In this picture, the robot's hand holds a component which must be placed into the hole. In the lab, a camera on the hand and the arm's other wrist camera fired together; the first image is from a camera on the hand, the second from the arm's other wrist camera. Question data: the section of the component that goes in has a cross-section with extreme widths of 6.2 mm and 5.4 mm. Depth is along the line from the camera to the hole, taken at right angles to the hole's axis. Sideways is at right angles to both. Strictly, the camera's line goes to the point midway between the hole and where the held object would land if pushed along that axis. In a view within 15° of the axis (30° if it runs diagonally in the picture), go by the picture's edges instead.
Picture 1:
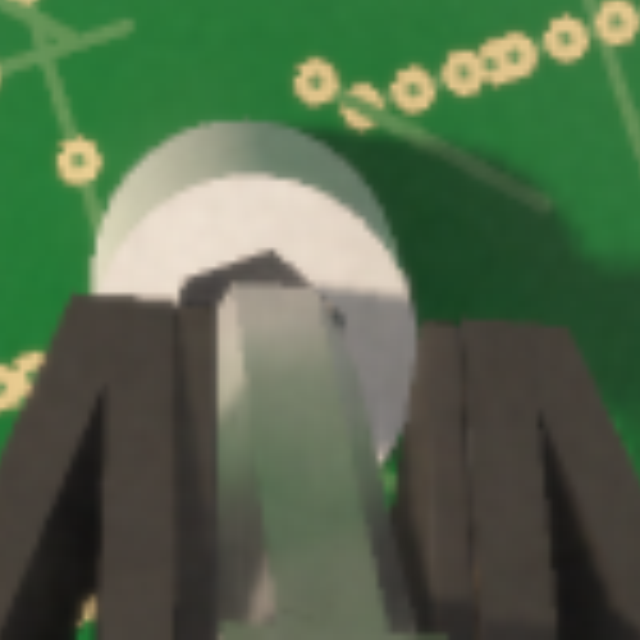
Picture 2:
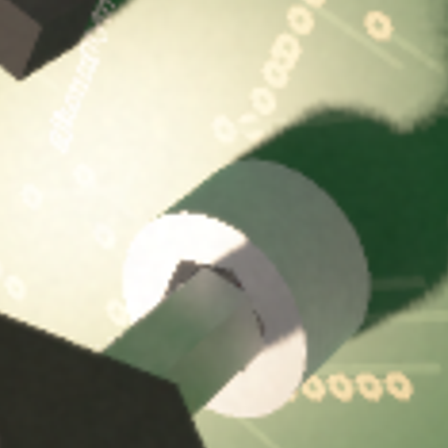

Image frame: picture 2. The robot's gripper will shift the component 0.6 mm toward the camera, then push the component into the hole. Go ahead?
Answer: Not yet. That move goes the wrong way. Roll the component 21° counterclockwise, as seen from its rear end. Move the component 0.6 mm away from the camera. Then push it straight in.
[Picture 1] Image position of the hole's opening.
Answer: [254, 347]
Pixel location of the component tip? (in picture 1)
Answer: [272, 359]
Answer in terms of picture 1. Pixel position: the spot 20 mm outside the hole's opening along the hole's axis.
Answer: [282, 547]
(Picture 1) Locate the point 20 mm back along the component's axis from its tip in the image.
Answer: [302, 562]
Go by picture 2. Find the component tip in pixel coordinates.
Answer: [220, 316]
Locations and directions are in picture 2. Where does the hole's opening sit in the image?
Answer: [211, 314]
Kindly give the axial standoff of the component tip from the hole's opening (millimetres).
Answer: 0.1 mm
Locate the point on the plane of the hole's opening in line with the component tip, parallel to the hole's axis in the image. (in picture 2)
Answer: [222, 315]
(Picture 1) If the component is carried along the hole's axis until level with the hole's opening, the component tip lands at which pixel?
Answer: [271, 358]
